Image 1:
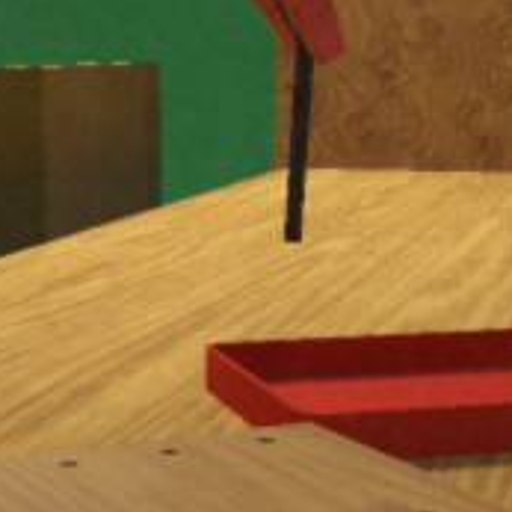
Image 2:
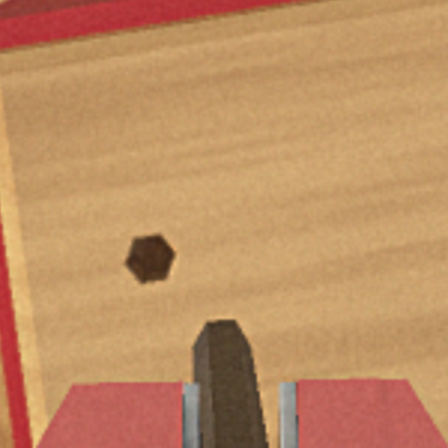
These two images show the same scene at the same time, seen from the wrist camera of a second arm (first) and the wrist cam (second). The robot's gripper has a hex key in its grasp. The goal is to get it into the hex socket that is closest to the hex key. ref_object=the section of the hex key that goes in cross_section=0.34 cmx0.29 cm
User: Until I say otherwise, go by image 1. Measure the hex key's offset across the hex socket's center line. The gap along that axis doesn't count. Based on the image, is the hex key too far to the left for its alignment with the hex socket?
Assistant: No
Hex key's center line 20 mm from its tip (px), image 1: [299, 130]
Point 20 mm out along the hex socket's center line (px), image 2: [139, 317]

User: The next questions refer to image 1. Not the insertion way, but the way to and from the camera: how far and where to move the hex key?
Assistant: 4.4 mm farther from the camera

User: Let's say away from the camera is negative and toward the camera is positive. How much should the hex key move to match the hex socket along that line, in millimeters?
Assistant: -4.4 mm
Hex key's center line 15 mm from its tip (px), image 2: [227, 406]
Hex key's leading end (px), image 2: [221, 346]
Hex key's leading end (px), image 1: [292, 242]
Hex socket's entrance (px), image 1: [265, 440]

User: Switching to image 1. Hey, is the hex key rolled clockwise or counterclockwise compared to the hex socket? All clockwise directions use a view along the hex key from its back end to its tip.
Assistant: Clockwise
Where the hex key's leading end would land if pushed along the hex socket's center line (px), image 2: [224, 225]
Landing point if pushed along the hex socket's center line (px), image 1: [287, 445]
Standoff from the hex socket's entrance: 0.0394 m

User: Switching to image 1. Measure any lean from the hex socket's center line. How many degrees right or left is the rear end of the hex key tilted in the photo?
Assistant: 2° right.

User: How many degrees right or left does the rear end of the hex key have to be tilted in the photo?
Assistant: 2° left.
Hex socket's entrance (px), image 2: [151, 259]

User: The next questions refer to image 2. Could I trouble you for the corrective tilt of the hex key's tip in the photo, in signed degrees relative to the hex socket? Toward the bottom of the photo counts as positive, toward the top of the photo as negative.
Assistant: -2°

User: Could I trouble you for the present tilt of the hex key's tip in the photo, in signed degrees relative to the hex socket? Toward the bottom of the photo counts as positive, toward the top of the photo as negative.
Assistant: +2°
